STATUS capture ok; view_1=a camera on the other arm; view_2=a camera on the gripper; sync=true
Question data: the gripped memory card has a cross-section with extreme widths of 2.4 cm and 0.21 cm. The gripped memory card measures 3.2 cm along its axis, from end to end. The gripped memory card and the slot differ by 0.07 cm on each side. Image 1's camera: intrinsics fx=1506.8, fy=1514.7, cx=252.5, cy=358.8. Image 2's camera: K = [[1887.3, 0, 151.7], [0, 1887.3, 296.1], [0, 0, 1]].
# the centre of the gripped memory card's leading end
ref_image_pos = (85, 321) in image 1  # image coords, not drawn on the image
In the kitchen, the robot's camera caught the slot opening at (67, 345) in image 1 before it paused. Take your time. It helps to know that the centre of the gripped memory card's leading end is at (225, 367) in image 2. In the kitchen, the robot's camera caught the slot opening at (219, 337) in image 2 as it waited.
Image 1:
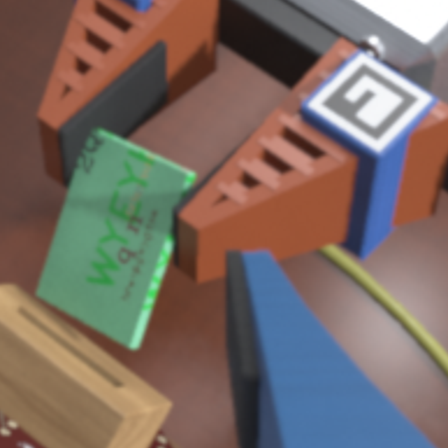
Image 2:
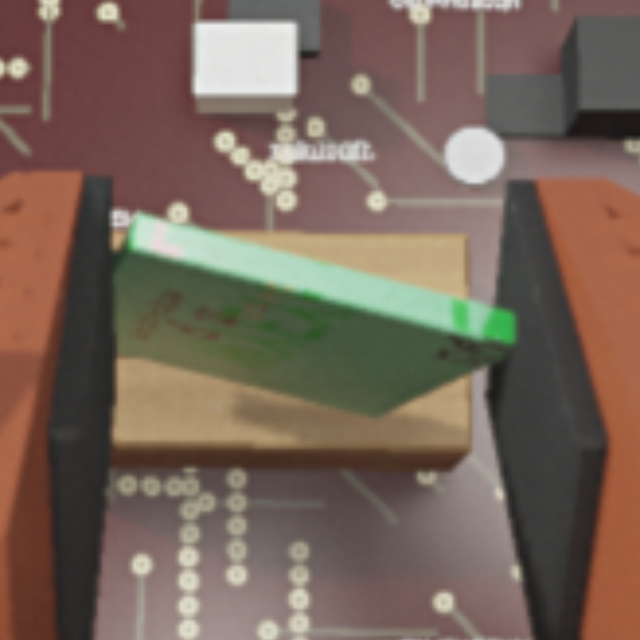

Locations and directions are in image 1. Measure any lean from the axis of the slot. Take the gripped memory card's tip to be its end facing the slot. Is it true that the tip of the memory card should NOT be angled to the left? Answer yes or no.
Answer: no
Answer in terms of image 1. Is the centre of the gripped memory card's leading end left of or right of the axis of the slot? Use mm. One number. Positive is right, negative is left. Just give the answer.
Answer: 1
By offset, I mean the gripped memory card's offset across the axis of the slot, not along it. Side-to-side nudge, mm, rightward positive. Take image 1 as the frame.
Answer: -1 mm
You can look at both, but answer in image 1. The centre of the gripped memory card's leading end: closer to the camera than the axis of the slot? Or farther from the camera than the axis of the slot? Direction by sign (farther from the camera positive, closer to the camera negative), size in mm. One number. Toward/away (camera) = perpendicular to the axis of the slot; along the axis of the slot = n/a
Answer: 3
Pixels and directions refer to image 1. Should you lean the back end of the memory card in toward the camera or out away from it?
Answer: toward
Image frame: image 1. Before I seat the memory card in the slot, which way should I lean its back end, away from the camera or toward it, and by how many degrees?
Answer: Toward the camera, by 5.5 degrees.
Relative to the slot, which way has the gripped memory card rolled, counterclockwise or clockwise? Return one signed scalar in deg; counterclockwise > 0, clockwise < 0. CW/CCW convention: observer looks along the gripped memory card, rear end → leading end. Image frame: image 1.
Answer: -11.6
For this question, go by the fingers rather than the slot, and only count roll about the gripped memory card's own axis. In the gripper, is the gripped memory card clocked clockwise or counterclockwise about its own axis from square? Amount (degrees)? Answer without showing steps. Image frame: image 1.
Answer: 11.7° clockwise
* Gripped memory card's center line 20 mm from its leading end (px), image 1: (120, 215)
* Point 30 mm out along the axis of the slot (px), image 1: (145, 199)
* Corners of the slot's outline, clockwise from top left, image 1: (9, 306), (20, 305), (126, 385), (116, 388)
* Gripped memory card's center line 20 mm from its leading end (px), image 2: (287, 319)
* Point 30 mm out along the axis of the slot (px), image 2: (220, 244)
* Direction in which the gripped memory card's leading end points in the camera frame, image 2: [-0.16, 0.19, 0.97]
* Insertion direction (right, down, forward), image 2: [0.03, 0.21, 0.98]
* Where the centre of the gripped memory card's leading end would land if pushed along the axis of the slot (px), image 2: (225, 377)
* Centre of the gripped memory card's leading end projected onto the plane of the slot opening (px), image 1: (74, 342)
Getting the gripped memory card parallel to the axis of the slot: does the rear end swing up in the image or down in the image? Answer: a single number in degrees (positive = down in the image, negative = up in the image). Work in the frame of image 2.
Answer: -1.1
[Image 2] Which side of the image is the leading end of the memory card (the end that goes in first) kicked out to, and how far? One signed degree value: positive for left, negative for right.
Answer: 11.1°
